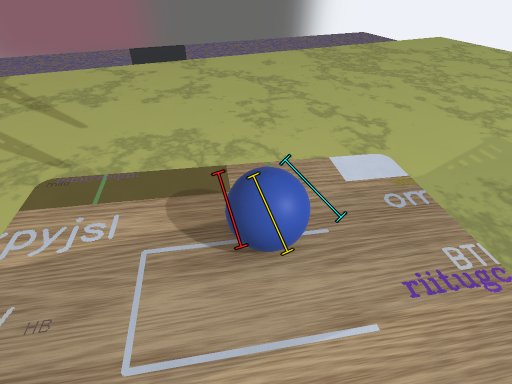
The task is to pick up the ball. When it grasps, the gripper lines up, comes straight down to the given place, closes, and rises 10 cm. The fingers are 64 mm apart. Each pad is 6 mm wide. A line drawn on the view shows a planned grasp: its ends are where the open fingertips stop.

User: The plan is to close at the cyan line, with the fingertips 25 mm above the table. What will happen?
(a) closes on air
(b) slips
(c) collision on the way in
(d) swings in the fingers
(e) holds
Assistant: a
